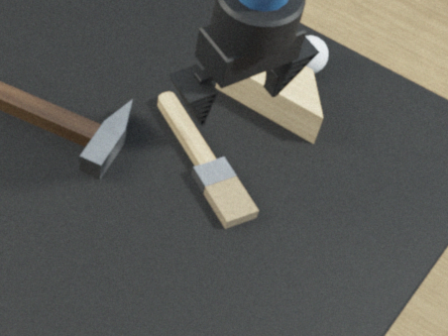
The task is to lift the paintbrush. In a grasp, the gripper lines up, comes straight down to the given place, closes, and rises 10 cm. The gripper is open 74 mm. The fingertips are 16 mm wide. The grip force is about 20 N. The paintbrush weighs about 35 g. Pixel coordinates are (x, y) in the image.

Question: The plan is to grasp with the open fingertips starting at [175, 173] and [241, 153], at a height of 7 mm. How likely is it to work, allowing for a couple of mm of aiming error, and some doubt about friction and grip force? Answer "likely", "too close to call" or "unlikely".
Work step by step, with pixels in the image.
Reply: Way in: clear.
The fingers overlap it by 6 mm from their tips.
Width at the pads: 34 mm
Once gripped, the pads press on it head-on.
Weight: about 35 g
Center of mass: [206, 163], 3 mm horizontally from the middle of where it's gripped
The pads can hold that.
Answer: likely
